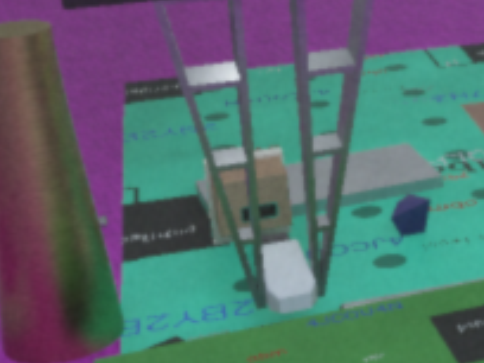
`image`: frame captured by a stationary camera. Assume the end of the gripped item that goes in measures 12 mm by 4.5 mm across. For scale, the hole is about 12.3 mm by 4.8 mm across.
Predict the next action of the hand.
It's lined up and straight, so push it straight in.
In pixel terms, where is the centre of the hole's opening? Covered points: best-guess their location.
[259, 212]
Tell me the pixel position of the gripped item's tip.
[270, 240]
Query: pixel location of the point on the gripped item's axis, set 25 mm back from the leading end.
[282, 268]
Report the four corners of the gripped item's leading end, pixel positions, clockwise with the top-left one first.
[253, 237], [287, 231], [288, 242], [254, 249]
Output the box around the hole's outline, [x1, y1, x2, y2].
[242, 203, 276, 220]
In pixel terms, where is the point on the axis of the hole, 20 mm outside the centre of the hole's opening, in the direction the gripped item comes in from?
[267, 232]
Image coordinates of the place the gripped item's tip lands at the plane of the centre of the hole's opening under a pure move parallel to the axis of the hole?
[259, 211]
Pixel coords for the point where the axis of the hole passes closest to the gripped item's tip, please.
[270, 240]
